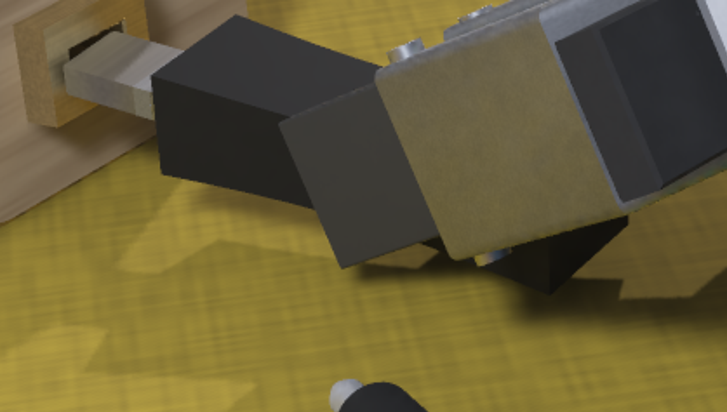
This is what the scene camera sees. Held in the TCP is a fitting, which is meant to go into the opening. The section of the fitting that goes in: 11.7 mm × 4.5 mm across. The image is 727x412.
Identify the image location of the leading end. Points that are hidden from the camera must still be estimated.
(88, 61)
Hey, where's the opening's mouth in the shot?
(99, 52)
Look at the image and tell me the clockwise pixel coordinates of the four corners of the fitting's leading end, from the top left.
(63, 65), (111, 32), (114, 58), (66, 92)
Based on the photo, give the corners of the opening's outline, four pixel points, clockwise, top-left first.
(70, 50), (123, 21), (128, 53), (75, 83)
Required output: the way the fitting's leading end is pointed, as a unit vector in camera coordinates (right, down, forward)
[-0.80, -0.29, 0.53]
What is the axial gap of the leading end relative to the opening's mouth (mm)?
0.7 mm
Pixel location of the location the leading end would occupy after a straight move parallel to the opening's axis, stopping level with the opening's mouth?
(85, 61)
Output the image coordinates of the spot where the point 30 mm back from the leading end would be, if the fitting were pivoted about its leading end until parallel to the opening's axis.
(255, 89)
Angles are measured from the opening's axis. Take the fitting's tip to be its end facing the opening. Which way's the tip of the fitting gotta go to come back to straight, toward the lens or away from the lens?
Away
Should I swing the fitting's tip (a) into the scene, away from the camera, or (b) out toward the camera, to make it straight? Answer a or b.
a
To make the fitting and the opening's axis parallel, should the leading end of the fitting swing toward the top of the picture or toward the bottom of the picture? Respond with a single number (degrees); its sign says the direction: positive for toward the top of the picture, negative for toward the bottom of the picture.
-6
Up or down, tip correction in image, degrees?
Down 6°
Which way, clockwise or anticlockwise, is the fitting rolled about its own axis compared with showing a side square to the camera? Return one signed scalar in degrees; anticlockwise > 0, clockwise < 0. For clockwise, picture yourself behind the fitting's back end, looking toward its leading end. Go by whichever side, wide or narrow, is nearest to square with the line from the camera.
+36
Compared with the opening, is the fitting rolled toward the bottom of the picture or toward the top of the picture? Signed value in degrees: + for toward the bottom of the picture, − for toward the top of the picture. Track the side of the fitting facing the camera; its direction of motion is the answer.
+5
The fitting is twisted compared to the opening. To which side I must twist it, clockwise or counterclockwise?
Clockwise
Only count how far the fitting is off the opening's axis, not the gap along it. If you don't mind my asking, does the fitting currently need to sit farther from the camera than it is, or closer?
farther
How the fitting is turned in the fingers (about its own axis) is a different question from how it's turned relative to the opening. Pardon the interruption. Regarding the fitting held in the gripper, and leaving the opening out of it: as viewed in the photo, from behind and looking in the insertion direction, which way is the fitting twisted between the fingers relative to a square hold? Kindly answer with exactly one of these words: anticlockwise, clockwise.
anticlockwise
